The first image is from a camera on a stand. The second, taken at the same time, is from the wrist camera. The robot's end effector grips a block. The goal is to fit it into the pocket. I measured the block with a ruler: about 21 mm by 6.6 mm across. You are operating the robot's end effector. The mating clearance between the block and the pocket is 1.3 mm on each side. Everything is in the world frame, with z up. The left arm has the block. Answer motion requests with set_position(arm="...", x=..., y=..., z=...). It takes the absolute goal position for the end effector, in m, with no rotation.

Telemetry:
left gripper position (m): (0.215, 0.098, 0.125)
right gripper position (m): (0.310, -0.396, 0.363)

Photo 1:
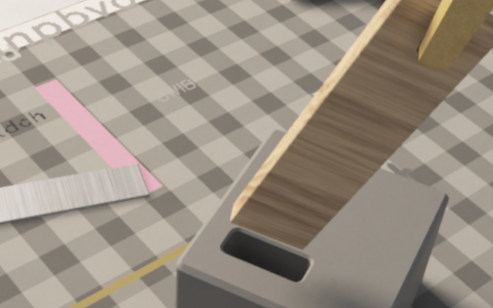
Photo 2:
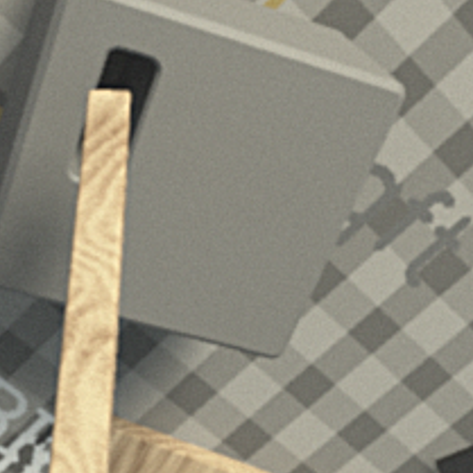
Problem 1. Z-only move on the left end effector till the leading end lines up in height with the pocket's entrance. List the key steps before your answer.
Now at (0.215, 0.098, 0.125)
Move by (0.000, 0.000, -0.013)
x: 0.215 + 0.000 = 0.215
y: 0.098 + 0.000 = 0.098
z: 0.125 - 0.013 = 0.112
Final answer: set_position(arm="left", x=0.215, y=0.098, z=0.112)
